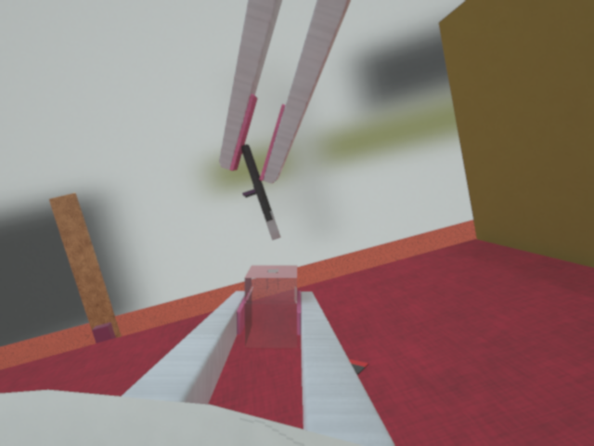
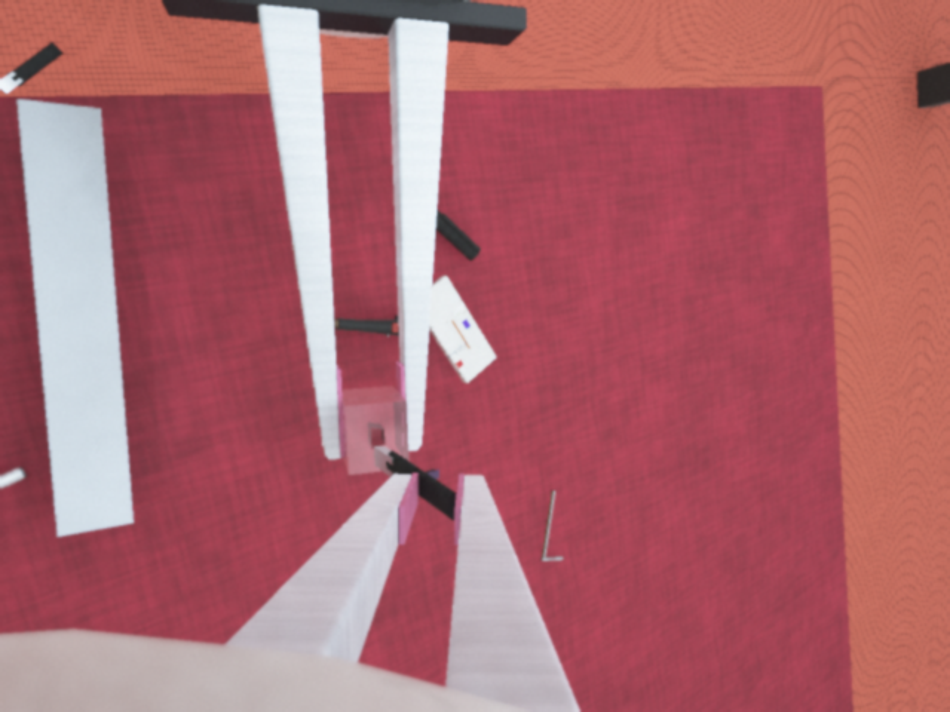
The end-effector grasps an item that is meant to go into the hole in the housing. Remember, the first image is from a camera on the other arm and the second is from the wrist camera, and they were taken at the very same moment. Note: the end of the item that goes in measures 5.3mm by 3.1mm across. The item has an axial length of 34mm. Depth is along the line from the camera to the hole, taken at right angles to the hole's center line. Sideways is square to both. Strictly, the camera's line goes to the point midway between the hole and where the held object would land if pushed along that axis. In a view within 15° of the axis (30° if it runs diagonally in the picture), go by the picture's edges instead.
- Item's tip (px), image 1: (276, 239)
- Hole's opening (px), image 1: (272, 271)
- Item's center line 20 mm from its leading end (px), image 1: (257, 184)
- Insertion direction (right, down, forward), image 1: [-0.01, 1.00, 0.10]
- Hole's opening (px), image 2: (378, 437)
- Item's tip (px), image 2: (379, 454)
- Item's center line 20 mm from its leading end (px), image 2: (420, 483)
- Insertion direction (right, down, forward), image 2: [-0.29, -0.13, 0.95]
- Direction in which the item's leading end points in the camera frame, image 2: [-0.60, -0.21, 0.78]
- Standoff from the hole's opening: 10.9 mm
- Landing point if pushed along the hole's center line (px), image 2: (373, 442)
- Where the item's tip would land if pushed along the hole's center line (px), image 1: (276, 270)
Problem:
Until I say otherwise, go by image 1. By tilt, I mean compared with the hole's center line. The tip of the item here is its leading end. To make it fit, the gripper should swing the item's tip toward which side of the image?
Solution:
Left
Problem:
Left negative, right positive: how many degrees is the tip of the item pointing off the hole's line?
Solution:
19°
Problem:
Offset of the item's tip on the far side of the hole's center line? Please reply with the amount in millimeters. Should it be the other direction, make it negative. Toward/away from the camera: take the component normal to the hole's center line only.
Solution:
1.2
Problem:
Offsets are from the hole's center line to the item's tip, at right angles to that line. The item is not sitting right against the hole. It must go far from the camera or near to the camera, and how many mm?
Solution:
Near to the camera, by 1.2 mm.
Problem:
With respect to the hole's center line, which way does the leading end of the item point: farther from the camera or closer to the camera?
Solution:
Closer
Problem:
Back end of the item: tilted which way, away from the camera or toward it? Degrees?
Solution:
Away from the camera, 8°
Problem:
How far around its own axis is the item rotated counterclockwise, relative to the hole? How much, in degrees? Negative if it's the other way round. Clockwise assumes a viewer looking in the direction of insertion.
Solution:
2
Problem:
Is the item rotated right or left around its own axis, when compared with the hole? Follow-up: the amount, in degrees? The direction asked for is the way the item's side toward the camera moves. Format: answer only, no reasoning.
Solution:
2° right
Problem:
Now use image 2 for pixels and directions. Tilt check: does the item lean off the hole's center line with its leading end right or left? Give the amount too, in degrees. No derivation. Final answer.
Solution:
15° left
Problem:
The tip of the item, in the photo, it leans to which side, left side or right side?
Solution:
left
